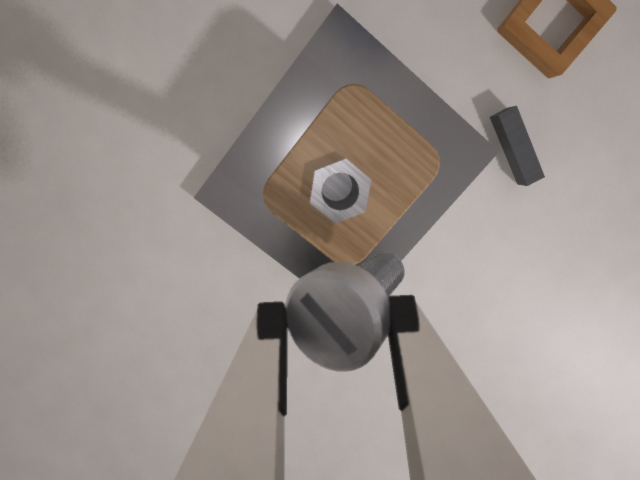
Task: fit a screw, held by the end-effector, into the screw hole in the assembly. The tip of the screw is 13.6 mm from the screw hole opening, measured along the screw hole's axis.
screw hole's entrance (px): (340, 191)
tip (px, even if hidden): (386, 269)
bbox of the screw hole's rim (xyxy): [321, 172, 359, 210]
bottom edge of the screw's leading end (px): (385, 285)
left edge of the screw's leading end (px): (370, 267)
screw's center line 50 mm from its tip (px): (339, 312)
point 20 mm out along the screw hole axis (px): (343, 197)
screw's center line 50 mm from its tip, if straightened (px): (419, 323)

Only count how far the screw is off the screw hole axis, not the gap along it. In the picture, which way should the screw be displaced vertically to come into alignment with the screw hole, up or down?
Up

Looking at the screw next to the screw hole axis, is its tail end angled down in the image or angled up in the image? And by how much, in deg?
up, 1 degree

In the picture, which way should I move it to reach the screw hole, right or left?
left

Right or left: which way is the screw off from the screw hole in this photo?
It's off to the right.
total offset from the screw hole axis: 36.8 mm
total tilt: 27 degrees
